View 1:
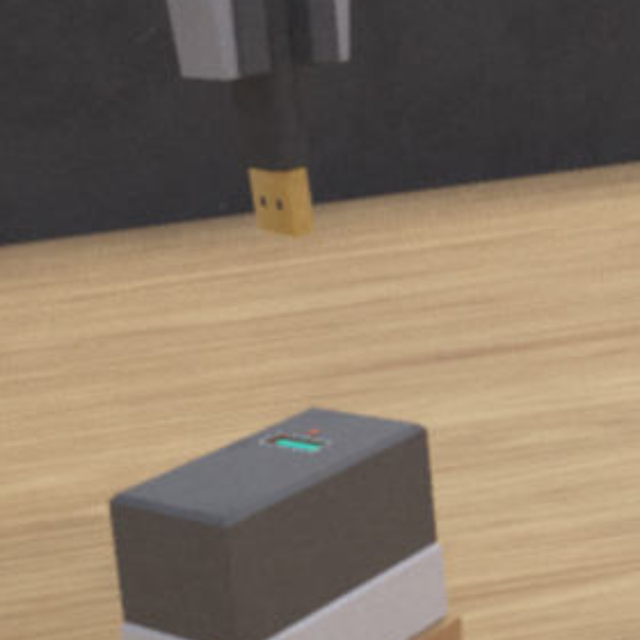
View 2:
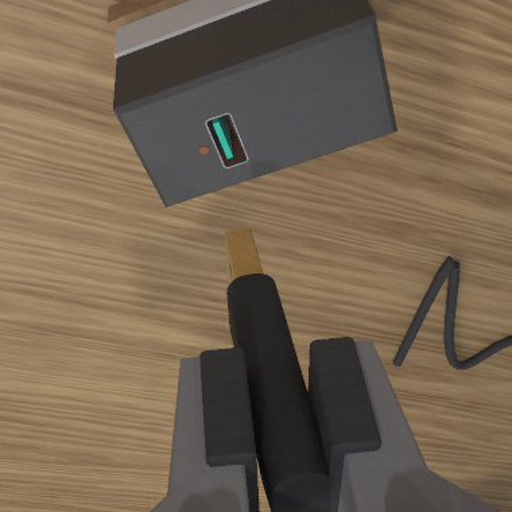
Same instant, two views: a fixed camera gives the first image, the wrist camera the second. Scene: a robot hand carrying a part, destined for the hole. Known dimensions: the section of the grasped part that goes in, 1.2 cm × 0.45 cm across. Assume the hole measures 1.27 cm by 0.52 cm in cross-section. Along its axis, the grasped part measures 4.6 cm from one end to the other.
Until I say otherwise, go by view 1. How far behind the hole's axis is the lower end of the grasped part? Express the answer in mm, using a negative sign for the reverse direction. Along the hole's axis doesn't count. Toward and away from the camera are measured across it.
-2.4
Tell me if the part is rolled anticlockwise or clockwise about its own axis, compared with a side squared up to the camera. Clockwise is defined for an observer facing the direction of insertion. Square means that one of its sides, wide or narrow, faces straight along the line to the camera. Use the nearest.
Anticlockwise
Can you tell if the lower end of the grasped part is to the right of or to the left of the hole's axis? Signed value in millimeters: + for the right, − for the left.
2.5
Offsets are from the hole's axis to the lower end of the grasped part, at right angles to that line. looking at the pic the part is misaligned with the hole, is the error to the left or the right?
to the right
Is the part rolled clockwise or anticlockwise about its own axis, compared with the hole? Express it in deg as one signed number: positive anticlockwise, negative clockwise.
-16
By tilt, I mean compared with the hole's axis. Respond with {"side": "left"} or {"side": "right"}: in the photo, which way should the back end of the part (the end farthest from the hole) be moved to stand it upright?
{"side": "right"}
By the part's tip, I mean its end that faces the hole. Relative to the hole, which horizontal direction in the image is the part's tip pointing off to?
Right
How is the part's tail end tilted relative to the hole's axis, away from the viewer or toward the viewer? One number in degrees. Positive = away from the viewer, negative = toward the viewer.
-3
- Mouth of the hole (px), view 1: [295, 442]
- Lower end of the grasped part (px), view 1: [286, 230]
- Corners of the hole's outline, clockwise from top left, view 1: [259, 442], [278, 433], [330, 442], [312, 451]
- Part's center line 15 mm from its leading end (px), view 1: [273, 148]
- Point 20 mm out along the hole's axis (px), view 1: [283, 337]
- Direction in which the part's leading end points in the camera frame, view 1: [0.15, 0.96, 0.24]
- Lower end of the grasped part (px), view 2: [239, 255]
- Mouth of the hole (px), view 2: [227, 141]
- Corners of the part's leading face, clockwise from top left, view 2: [224, 230], [250, 226], [253, 279], [228, 282]
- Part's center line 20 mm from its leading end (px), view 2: [261, 342]
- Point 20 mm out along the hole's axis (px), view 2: [235, 198]
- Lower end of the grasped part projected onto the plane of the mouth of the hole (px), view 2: [222, 128]
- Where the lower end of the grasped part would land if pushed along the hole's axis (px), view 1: [309, 445]
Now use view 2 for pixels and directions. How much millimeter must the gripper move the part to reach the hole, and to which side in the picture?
0.7 mm to the right
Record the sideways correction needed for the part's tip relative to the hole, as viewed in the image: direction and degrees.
Right, 4°
